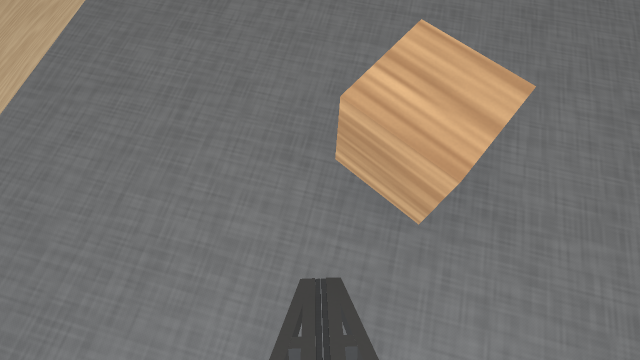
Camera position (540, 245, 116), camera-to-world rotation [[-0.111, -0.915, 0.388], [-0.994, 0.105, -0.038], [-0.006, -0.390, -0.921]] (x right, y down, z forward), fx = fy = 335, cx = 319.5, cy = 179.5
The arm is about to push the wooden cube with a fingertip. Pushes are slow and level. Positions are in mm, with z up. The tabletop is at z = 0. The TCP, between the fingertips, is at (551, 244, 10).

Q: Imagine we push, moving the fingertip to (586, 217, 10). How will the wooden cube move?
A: It slides along with almost no turn.

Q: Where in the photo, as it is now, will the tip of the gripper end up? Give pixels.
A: (387, 169)
